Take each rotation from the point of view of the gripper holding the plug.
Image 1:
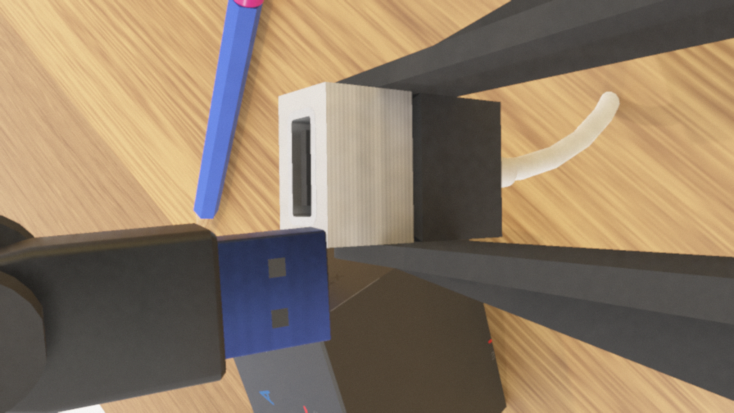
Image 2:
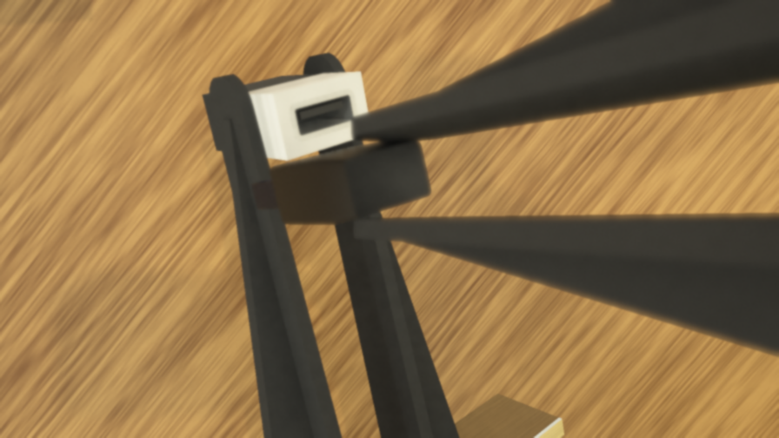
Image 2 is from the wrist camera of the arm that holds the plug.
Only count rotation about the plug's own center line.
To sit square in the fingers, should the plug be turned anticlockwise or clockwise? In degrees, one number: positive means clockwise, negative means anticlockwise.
14

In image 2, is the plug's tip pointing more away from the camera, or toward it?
Away
